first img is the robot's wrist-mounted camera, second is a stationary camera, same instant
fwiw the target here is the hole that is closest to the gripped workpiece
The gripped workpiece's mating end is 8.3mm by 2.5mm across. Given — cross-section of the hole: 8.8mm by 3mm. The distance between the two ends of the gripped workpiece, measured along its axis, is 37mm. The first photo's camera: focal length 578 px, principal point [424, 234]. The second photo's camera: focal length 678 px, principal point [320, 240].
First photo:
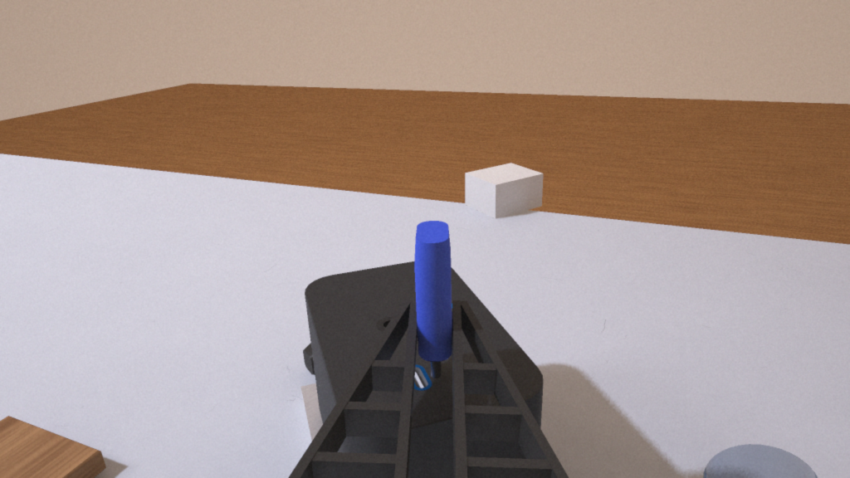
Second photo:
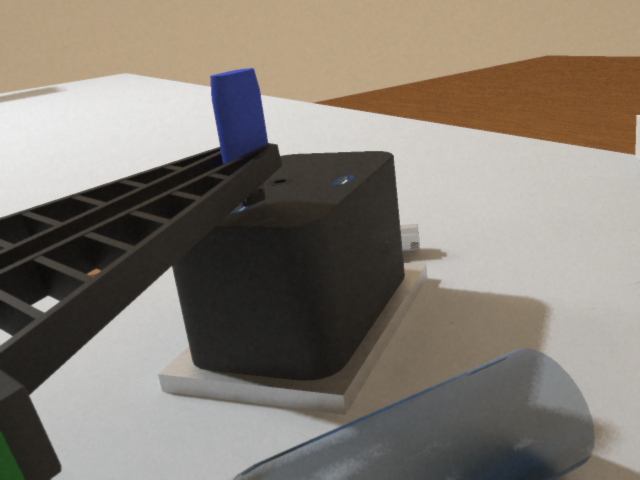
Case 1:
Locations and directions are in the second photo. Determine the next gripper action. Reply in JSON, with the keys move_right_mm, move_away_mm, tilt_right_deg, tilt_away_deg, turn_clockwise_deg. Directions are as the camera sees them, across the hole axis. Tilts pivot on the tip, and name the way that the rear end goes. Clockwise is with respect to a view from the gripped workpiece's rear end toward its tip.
{"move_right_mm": -4.0, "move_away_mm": 2.5, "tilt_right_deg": 0, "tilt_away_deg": 0, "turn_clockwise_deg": -20}
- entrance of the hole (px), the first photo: [418, 377]
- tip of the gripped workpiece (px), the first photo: [436, 368]
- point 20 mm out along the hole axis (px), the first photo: [415, 307]
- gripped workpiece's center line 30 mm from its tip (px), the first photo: [433, 260]
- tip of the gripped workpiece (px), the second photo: [254, 202]
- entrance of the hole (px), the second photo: [241, 207]
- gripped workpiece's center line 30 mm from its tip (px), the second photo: [236, 99]
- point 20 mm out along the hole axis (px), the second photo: [229, 140]
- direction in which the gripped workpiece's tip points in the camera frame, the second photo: [0.13, 0.93, 0.34]
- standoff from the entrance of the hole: 1.4 mm
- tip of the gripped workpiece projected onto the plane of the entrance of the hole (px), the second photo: [255, 207]
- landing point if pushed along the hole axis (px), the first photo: [436, 373]
